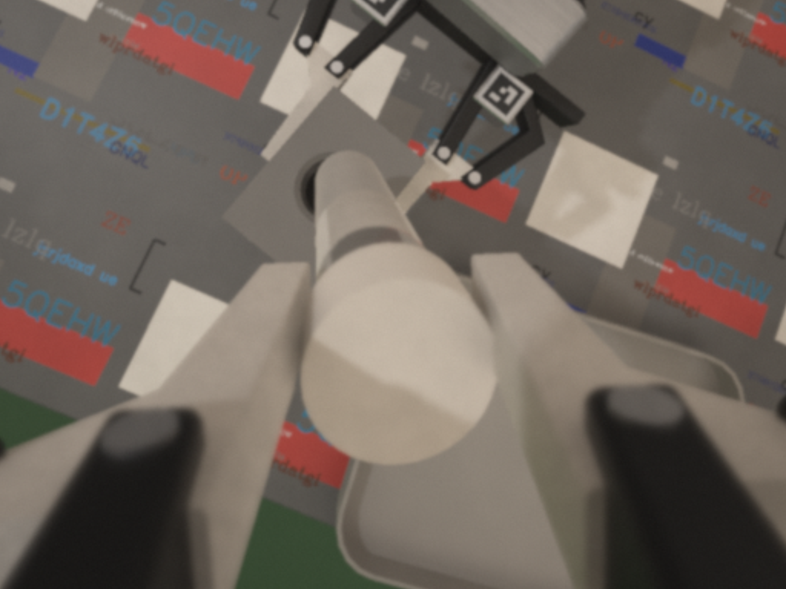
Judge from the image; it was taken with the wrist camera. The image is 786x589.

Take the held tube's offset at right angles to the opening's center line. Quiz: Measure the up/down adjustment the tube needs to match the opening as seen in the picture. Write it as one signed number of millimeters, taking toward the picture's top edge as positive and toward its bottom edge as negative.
-1.7 mm

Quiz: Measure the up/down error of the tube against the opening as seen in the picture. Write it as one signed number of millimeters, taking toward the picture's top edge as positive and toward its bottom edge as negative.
+1.7 mm

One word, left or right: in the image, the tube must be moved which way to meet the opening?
left

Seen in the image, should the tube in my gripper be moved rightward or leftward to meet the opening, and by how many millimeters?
Leftward, 4.3 mm

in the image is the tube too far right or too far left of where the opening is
too far right

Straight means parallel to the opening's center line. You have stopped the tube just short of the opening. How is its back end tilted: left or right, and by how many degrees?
Right, 2°

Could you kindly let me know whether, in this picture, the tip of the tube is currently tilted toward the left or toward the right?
The tip is tilted toward the left.

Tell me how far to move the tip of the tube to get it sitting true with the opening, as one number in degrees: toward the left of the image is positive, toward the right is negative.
-2°

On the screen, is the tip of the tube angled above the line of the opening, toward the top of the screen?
Yes
